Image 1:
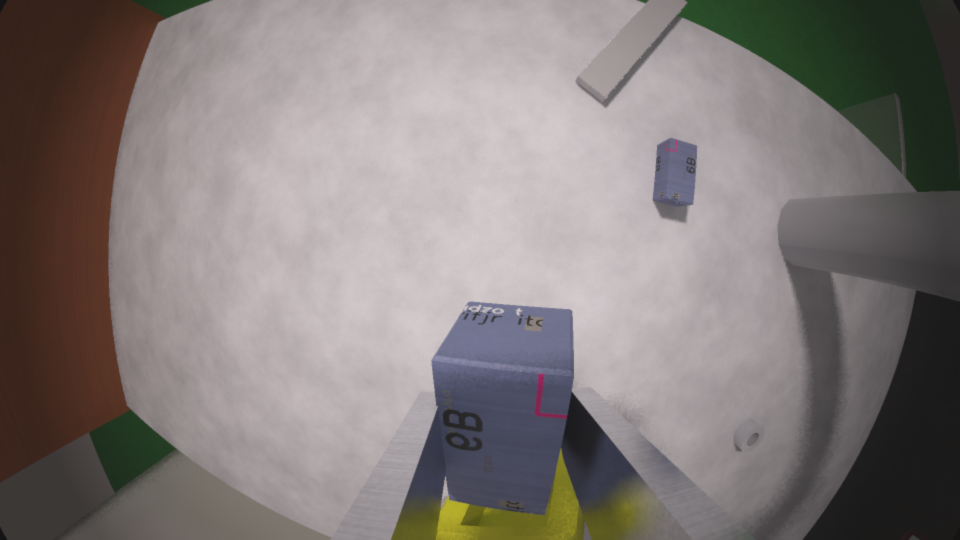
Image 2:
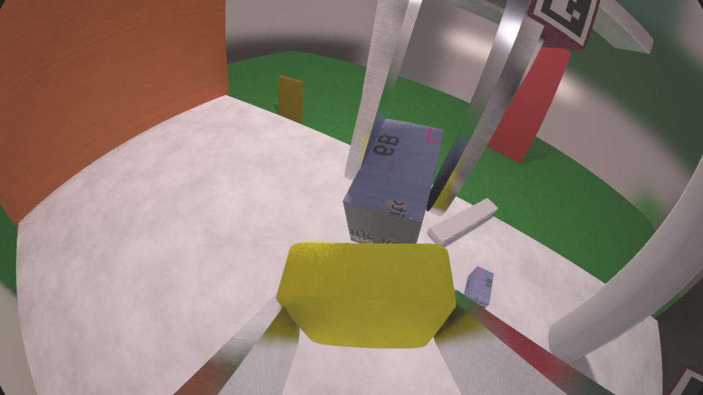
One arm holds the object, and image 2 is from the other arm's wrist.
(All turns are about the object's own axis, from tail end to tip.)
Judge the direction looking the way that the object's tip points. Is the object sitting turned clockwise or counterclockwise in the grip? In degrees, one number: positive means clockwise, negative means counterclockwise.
13
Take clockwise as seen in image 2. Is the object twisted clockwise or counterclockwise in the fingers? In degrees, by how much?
Counterclockwise, 13°
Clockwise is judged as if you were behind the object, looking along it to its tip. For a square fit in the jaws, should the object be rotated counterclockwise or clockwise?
Counterclockwise
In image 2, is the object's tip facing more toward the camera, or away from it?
Toward
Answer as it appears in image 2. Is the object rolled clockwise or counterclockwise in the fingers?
Counterclockwise
